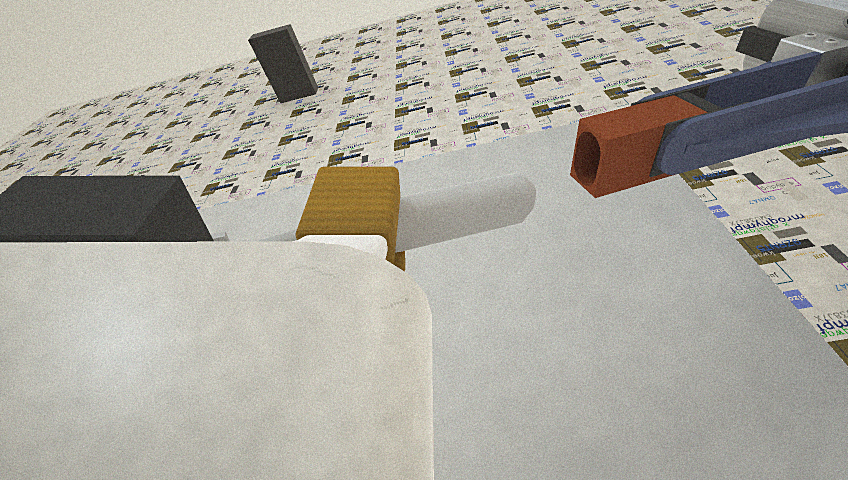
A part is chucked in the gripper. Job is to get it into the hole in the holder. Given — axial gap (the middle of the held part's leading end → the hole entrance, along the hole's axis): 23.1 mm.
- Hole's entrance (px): [586, 159]
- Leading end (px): [530, 195]
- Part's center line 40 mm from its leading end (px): [402, 224]
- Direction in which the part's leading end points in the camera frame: [0.95, -0.22, 0.23]
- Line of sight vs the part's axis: 62.6 degrees
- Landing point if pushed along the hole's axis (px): [596, 177]
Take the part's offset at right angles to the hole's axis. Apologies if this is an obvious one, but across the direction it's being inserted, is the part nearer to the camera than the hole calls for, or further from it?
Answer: nearer
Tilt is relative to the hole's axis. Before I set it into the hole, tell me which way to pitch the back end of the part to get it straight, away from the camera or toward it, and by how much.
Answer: Away from the camera by 2.5°
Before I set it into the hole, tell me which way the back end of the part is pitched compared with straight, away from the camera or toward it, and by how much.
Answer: Toward the camera by 2.5°
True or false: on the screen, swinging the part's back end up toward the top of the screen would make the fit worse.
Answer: True
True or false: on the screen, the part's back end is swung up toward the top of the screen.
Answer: True
